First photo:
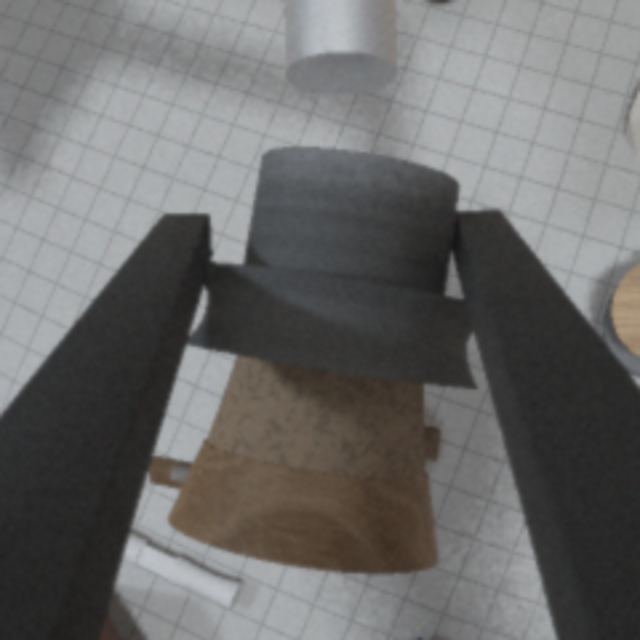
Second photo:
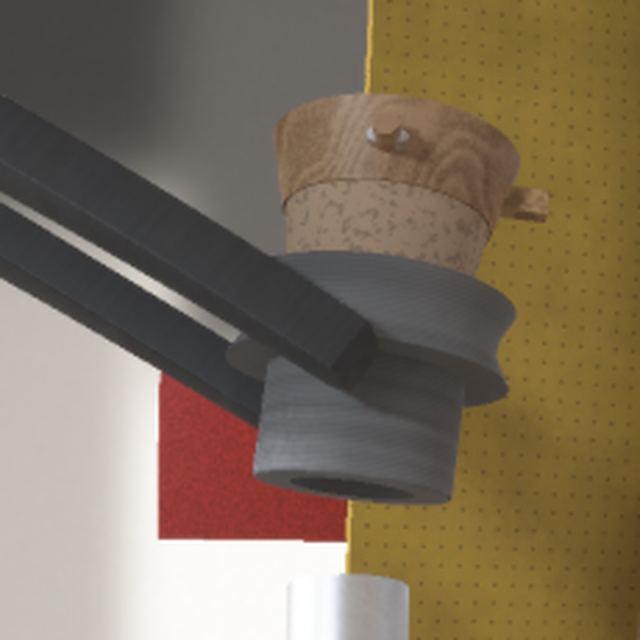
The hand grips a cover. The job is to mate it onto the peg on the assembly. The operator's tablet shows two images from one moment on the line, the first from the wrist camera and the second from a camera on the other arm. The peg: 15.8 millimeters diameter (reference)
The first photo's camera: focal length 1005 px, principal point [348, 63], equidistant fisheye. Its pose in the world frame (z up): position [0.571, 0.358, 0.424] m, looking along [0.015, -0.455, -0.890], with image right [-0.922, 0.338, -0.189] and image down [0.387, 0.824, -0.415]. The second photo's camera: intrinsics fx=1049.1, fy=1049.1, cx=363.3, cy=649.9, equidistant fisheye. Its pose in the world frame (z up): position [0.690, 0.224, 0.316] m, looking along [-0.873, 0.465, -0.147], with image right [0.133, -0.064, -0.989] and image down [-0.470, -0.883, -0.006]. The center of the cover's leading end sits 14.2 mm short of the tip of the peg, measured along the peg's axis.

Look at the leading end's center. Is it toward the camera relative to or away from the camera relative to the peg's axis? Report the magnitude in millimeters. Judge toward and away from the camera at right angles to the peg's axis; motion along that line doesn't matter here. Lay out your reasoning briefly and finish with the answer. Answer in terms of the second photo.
The second photo: leading end at [351, 488], peg at [347, 587]
The first photo: leading end at [361, 171], peg at [341, 74]
Let g be the gap along the axis, d the offset away from the second photo's camera, and s the offset to the right in the second photo
s ≈ 0.3 mm
In the second photo it looks 13.3 mm out along the axis: 0.98 g - 0.21 d = 13.3
In the first photo it looks 2.4 mm across the axis (right is positive): 1.0 d + 0.06 s = 2.4
Solving: g = 14.1 mm, d = 2.4 mm
So: Away, 2.4 mm
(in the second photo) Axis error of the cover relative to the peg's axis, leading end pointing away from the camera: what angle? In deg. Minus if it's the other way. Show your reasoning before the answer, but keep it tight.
Leading end at [351, 488]
50 mm back along its center line: [396, 154]
If it were straight, that would be at [358, 180]
The difference has a component of 32.3 px toward the camera
At about 3.74 px/mm, that's 32.3 / 3.74 = 8.6 mm
Its tail end leans asin(8.6 / 50) = 10° that way, so its leading end points away from the camera
So: 10
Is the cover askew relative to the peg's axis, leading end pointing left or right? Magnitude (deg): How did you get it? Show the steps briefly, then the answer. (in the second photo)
Leading end at [351, 488]
50 mm back along its center line: [396, 154]
If it were straight, that would be at [358, 180]
The difference has a component of 36.5 px right
At about 6.77 px/mm, that's 36.5 / 6.77 = 5.4 mm
Its tail end leans asin(5.4 / 50) = 6° that way, so its leading end points left
So: Left, 6 degrees
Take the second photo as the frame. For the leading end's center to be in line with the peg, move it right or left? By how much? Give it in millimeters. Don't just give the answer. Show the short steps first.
Leading end at [351, 488], peg at [347, 587]
Gap along the axis ≈ 14.2 mm
Pushed straight on, it lands at [349, 591]
Its miss has a component of 2.1 px right
Scale that way ≈ 7.62 px/mm
Offset = 2.1 / 7.62 = 0.3 mm
So: Left, 0.3 mm
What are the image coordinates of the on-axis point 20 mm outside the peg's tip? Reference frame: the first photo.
[343, 212]
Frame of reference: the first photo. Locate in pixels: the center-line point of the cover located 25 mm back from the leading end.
[332, 354]
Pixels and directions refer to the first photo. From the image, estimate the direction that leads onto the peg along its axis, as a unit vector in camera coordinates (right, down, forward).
[-0.01, -0.92, 0.40]
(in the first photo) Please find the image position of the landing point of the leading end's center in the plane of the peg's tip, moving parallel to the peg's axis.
[359, 74]
